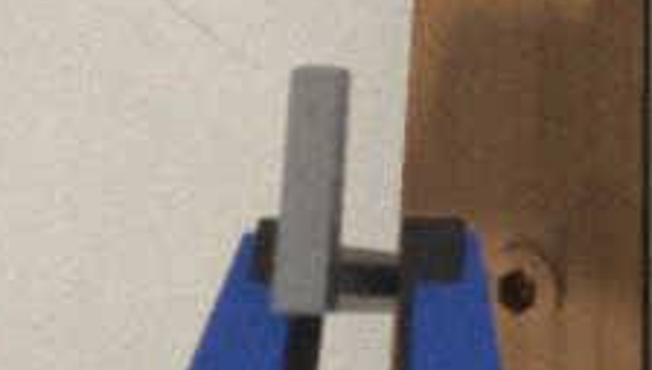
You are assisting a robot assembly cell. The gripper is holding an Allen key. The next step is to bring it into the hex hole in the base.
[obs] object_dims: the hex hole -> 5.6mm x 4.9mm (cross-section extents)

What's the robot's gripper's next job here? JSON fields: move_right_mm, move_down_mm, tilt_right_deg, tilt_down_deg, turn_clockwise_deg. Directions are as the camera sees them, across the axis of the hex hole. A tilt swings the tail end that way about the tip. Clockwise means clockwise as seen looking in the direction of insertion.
{"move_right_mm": 2.0, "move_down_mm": 2.6, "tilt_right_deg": 10, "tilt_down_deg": 5, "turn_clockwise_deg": 3}
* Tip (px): (475,287)
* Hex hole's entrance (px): (517,291)
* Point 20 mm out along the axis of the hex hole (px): (500,307)
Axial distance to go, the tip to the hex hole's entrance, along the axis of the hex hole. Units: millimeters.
Unclear from nearly end-on: about 18 to 37 mm. A look from the side would settle it.
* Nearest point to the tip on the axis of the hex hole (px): (493,314)
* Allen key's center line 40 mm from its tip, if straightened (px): (412,331)
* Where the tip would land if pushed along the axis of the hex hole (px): (502,269)
